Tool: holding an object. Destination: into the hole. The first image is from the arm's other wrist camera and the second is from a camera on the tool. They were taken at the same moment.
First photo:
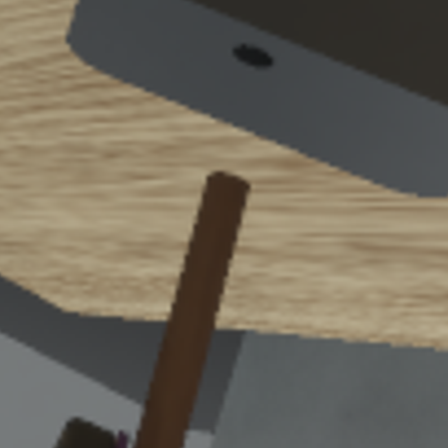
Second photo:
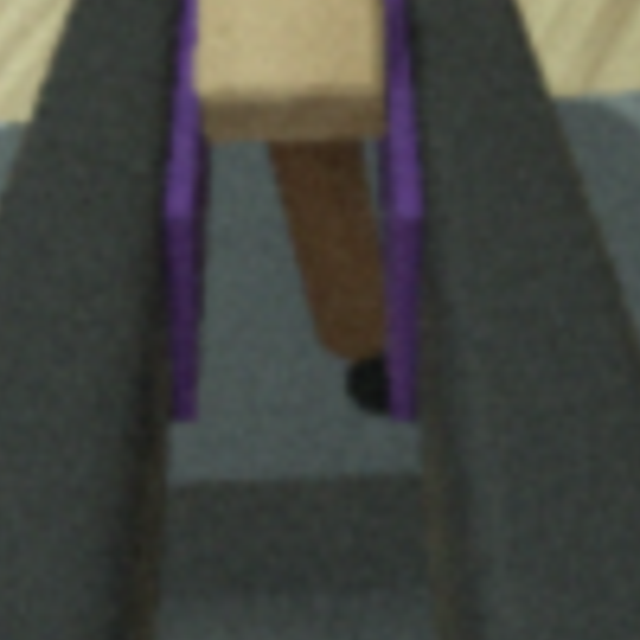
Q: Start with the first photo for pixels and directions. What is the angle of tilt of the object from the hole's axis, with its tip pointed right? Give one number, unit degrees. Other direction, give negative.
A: -3

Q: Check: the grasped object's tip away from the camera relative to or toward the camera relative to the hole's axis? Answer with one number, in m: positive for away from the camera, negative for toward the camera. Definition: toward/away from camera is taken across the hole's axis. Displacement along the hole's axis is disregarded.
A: -0.001

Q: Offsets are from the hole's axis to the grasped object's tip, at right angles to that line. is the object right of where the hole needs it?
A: yes

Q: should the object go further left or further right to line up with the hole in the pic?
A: further left
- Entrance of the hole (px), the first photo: (253,56)
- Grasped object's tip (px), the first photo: (228,181)
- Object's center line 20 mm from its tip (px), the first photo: (191,324)
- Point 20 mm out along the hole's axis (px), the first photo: (210,183)
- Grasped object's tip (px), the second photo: (353,324)
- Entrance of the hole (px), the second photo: (380,381)
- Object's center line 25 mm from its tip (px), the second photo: (329,213)
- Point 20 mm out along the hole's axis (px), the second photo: (379,298)
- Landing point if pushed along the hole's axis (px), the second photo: (356,403)
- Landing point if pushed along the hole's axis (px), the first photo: (270,57)

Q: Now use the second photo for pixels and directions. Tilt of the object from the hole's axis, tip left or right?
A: Right

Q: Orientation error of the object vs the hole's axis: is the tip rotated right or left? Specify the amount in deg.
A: Right, 3 degrees

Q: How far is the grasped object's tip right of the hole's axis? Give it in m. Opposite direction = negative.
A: -0.002
